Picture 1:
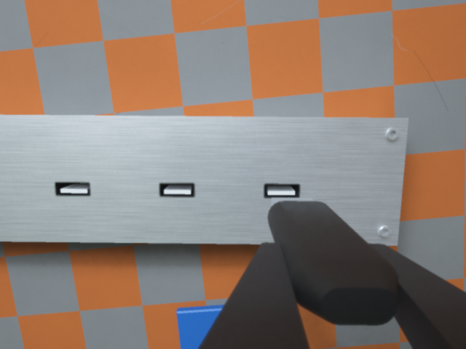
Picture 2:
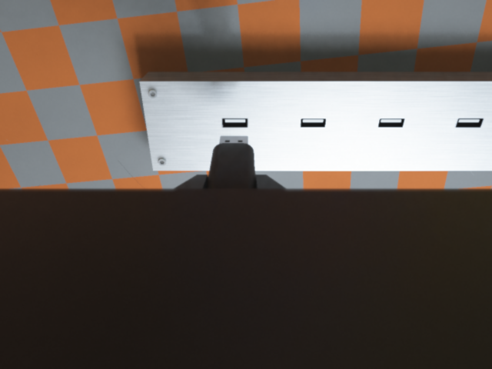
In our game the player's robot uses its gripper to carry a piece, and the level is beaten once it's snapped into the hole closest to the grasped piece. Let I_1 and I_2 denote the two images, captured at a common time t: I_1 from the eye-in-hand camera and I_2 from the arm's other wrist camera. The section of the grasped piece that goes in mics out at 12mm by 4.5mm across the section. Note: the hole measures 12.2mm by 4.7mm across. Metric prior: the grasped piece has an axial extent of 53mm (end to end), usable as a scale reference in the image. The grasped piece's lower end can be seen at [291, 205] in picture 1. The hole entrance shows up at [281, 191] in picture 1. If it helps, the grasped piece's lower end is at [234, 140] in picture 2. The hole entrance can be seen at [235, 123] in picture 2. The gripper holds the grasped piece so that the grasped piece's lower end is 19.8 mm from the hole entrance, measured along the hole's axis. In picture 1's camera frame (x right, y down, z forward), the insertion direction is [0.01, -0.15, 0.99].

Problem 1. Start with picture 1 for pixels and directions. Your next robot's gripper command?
It's lined up and straight, so slide it straight in.
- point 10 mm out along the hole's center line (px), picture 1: [286, 197]
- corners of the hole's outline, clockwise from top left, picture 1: [264, 184], [299, 184], [298, 197], [264, 197]
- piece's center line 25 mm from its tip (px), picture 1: [310, 234]
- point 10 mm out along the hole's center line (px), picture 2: [234, 131]
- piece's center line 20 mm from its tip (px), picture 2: [232, 162]
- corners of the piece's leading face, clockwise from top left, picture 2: [220, 135], [248, 135], [248, 145], [220, 145]
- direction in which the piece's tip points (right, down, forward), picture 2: [0.00, -0.51, 0.86]
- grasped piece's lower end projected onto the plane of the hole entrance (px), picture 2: [235, 123]
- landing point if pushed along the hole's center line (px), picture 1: [281, 190]
